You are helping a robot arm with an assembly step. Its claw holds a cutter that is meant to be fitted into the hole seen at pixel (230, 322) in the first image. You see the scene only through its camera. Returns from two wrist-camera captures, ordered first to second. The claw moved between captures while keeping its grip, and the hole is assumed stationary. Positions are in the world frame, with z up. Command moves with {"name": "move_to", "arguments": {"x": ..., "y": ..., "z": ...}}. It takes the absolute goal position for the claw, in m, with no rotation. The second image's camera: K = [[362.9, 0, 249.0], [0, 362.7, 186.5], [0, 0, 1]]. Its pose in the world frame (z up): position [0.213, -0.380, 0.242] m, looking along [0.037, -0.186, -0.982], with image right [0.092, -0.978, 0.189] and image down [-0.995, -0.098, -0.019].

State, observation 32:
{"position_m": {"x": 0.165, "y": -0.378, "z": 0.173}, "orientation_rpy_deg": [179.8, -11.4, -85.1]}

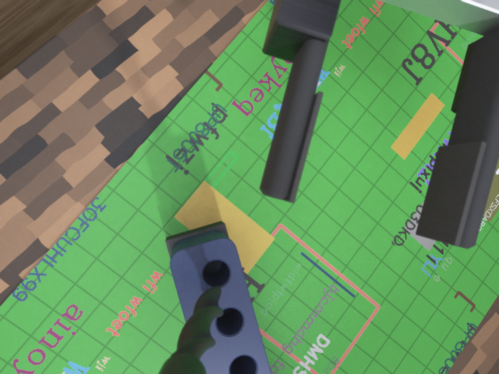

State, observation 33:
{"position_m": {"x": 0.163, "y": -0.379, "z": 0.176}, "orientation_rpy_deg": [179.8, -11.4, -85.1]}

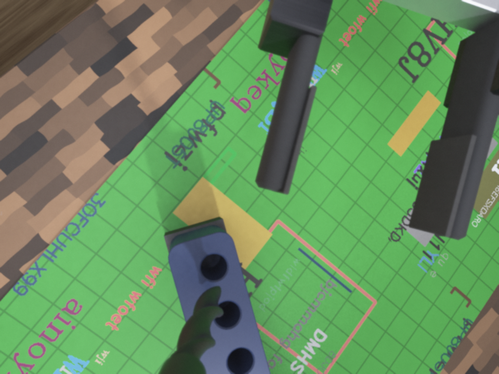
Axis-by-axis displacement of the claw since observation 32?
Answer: {"x": -0.002, "y": -0.001, "z": 0.003}
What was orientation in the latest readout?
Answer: [179.8, -11.4, -85.1]
